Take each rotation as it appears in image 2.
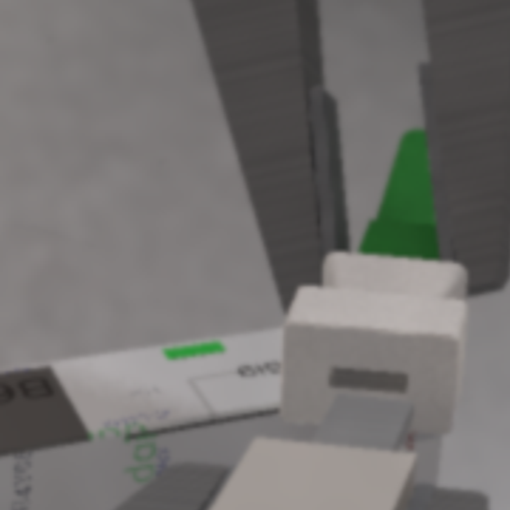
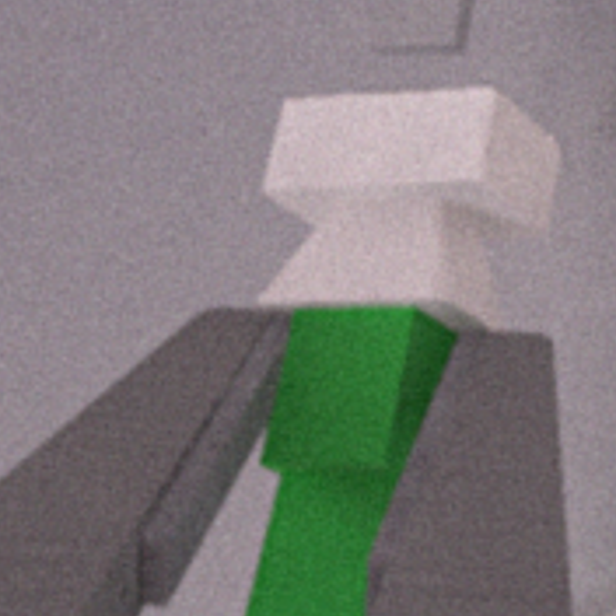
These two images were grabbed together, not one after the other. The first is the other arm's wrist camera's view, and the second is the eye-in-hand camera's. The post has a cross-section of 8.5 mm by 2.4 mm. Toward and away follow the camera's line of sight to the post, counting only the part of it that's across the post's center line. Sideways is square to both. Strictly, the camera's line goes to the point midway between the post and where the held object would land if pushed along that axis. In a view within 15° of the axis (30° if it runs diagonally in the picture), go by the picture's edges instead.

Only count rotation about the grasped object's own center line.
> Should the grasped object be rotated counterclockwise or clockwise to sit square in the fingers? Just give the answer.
clockwise
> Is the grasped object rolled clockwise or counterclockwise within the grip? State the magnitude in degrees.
21° counterclockwise
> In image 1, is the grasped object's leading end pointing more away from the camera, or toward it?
toward
